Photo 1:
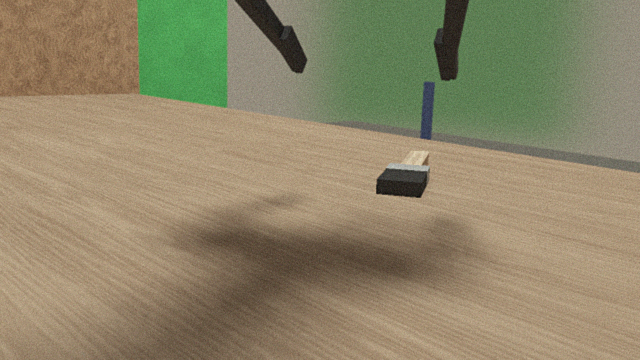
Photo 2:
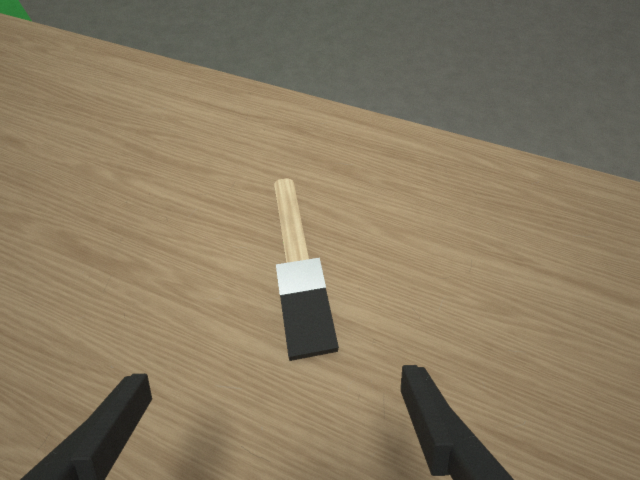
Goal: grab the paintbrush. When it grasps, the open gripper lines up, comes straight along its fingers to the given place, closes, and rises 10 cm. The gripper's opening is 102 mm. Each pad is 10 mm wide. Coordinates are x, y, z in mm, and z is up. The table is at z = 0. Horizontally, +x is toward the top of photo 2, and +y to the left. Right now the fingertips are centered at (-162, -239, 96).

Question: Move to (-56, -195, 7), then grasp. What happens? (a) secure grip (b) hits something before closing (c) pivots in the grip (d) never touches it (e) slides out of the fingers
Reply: b

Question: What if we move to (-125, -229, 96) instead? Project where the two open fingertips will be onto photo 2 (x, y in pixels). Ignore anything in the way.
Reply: (151, 300) and (370, 295)

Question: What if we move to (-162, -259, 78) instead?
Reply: (212, 392) and (435, 385)

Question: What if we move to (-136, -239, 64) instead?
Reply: (189, 342) and (381, 337)

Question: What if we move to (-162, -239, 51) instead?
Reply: (186, 400) and (381, 393)
